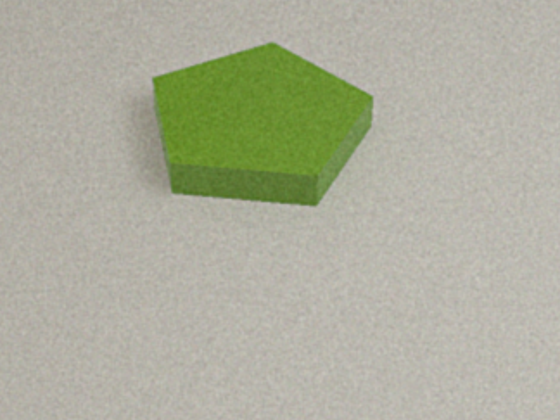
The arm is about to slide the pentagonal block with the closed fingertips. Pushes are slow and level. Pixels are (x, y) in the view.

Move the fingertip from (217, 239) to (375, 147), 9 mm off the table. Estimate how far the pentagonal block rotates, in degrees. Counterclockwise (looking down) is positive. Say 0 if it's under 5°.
29

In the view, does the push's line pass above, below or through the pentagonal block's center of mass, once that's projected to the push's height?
Below it

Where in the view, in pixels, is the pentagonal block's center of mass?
(257, 123)

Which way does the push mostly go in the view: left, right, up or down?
right
